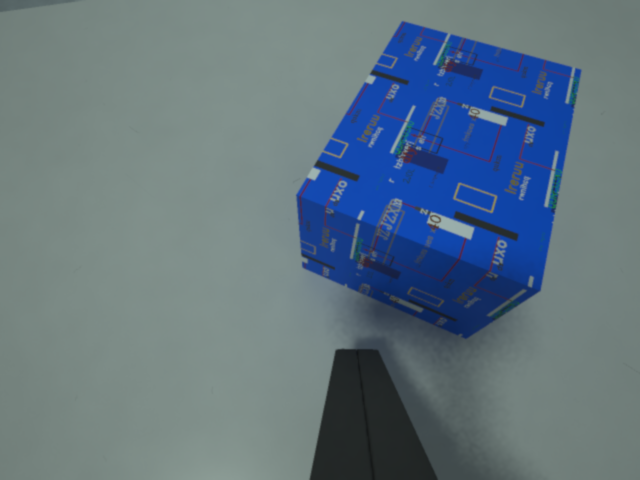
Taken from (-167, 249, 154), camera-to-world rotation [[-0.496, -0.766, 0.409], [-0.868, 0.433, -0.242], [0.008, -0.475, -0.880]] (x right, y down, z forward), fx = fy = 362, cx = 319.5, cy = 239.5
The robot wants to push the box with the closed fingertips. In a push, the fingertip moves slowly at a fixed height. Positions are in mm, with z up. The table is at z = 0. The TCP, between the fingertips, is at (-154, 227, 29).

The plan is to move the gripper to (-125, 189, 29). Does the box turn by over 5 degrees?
No.

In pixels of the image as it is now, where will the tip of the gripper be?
(398, 242)

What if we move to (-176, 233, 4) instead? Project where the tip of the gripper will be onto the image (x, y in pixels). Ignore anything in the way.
(367, 436)

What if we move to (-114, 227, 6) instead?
(301, 285)

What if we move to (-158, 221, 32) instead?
(377, 358)
